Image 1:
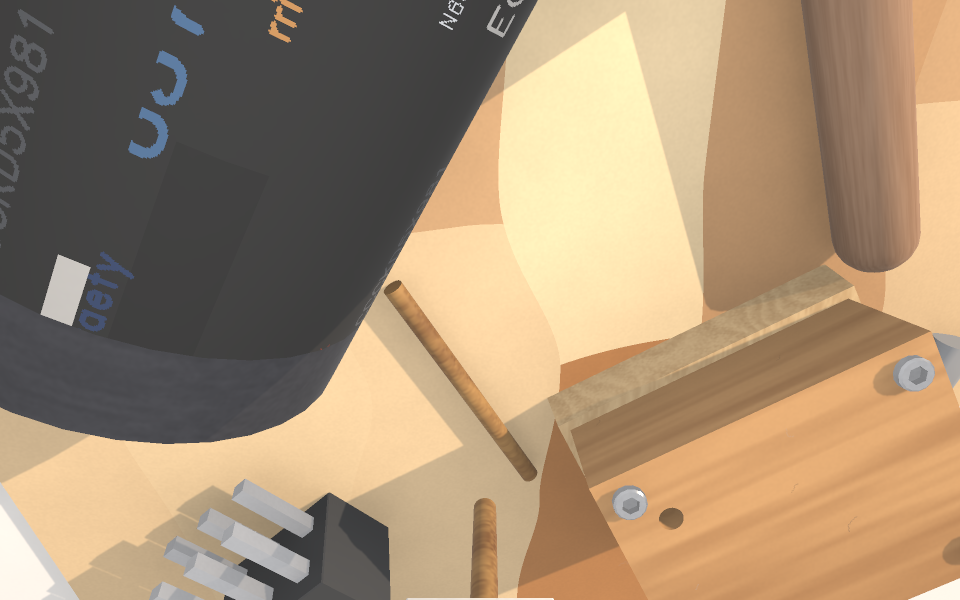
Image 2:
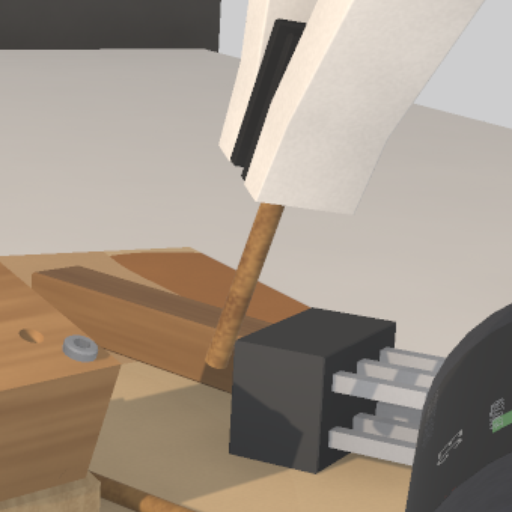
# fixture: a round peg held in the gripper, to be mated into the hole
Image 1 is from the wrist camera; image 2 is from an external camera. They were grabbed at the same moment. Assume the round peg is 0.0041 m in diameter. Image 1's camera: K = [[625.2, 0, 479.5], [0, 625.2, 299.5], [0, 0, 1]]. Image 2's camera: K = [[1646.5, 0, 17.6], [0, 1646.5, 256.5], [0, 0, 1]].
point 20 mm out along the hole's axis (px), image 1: (709, 592)
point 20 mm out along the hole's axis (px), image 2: (59, 238)
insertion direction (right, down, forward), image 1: [0.01, -0.23, 0.97]
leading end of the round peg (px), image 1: (484, 508)
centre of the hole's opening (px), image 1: (671, 518)
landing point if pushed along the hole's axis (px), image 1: (484, 507)
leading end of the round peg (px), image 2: (215, 362)

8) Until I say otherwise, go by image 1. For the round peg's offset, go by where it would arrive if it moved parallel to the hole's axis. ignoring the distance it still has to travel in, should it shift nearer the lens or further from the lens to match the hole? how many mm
further from the lens, 11 mm
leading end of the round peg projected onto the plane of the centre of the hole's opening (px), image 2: (215, 363)

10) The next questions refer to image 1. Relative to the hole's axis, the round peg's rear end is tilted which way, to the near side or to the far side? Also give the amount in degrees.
0°
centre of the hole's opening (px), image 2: (31, 335)
